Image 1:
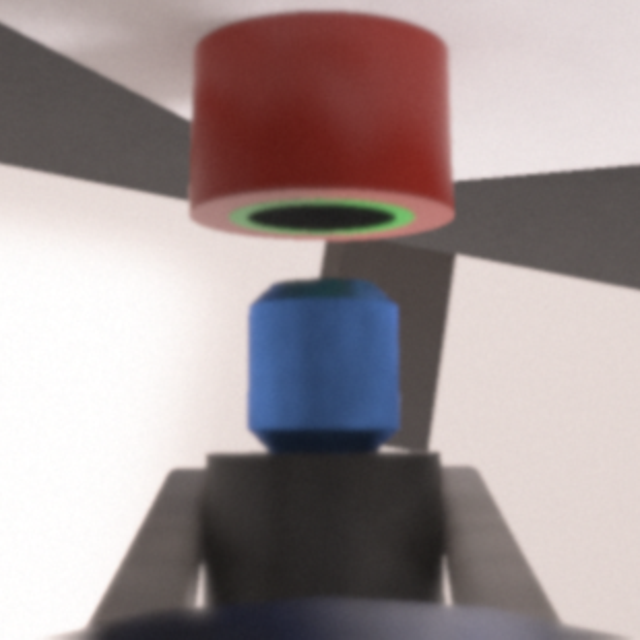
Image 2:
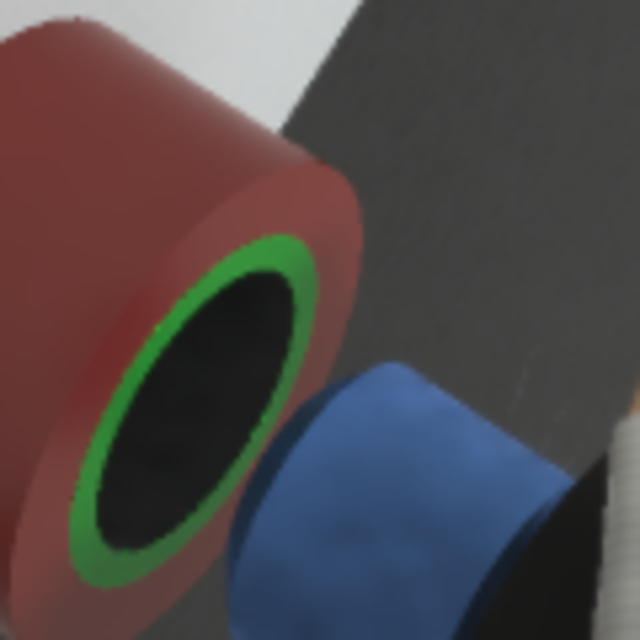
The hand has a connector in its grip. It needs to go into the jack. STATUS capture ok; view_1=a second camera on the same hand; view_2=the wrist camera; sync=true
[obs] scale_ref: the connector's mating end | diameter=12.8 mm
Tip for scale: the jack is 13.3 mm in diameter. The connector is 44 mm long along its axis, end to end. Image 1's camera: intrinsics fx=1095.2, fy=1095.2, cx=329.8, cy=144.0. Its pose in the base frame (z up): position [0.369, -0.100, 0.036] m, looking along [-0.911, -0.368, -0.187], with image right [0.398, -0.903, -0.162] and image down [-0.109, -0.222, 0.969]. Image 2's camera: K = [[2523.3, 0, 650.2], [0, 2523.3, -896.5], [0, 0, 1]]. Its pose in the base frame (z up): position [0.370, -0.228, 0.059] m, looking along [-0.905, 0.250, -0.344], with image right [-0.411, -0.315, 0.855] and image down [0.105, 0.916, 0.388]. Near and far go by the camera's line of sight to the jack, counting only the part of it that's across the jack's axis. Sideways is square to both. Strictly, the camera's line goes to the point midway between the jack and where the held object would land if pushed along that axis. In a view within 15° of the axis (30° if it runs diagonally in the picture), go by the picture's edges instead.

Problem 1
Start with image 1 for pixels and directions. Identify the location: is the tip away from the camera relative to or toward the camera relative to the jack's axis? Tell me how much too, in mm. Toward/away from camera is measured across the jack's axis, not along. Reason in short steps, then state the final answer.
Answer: Image 1: tip at (322, 285), jack at (321, 218)
Image 2: tip at (294, 480), jack at (199, 408)
Let g be the gap along the axis, d the offset away from image 1's camera, and s the offset to the right in image 1
s ≈ 0.1 mm
In image 1 it looks 5.8 mm out along the axis: 0.98 g + 0.19 d = 5.8
In image 2 it looks 0.1 mm across the axis (down is positive): -0.93 d - 0.36 s = 0.1
Solving: g = 5.9 mm, d = -0.1 mm
So: 0.1 mm toward

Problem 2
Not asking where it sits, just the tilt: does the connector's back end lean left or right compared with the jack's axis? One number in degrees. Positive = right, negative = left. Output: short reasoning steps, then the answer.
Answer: Tip at (322, 285)
20 mm back along its center line: (323, 528)
If it were straight, that would be at (322, 528)
The difference has a component of 0.7 px right
At about 12.17 px/mm, that's 0.7 / 12.17 = 0.1 mm
Its back end leans asin(0.1 / 20) = 0° that way
So: 0
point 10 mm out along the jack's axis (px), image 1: (321, 332)
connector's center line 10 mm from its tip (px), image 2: (470, 607)
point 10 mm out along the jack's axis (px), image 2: (366, 528)
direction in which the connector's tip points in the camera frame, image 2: [-0.83, -0.28, 0.49]
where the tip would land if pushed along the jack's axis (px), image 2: (196, 410)
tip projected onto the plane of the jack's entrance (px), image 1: (322, 217)

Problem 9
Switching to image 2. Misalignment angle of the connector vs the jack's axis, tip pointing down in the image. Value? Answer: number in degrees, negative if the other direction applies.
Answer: 0
